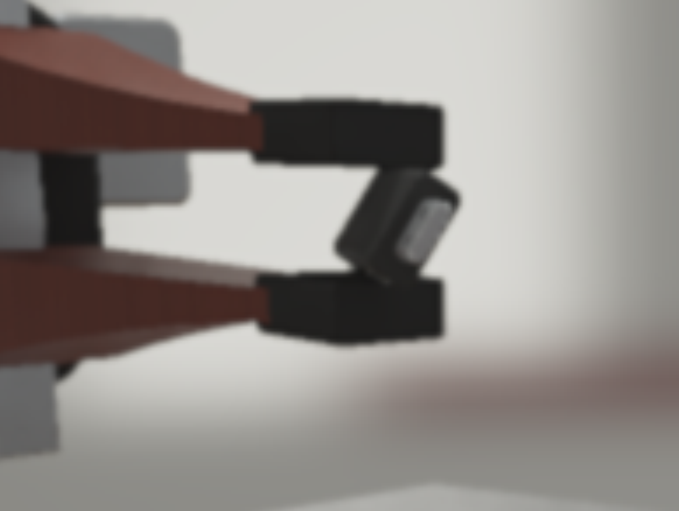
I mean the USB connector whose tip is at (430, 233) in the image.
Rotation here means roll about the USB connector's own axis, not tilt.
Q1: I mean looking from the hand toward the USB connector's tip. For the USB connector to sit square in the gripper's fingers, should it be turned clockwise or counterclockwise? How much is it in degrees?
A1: 32° clockwise
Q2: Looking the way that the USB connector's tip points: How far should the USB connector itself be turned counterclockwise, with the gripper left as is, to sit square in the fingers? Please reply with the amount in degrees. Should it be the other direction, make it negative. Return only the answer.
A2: -32
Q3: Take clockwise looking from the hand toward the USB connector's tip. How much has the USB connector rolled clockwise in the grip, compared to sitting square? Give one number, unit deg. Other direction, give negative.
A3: -32
